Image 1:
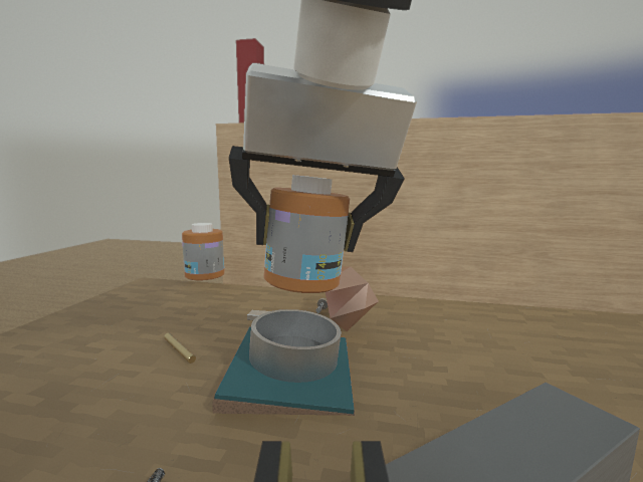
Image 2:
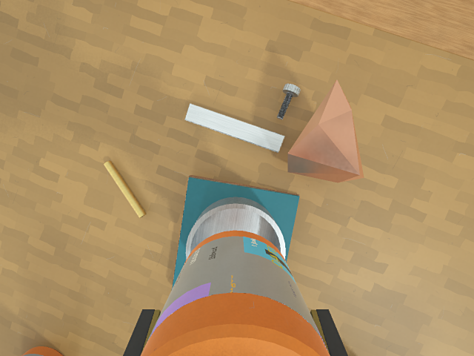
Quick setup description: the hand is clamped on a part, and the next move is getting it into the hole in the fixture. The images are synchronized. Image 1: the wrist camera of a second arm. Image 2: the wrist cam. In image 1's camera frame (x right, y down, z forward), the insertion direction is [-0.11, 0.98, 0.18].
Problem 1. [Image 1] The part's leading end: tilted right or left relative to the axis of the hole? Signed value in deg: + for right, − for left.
0
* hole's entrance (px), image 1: x=296, y=327
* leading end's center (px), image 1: x=301, y=280
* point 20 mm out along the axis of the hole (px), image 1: x=298, y=305
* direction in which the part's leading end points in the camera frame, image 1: [-0.11, 0.98, 0.19]
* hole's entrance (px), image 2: x=235, y=252
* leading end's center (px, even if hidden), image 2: x=235, y=281
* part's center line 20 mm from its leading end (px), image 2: x=235, y=303
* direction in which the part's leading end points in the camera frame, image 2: [0.00, -0.11, 0.99]
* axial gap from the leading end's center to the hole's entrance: 42.7 mm
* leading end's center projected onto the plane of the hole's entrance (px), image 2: x=235, y=251
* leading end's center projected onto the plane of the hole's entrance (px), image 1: x=296, y=326
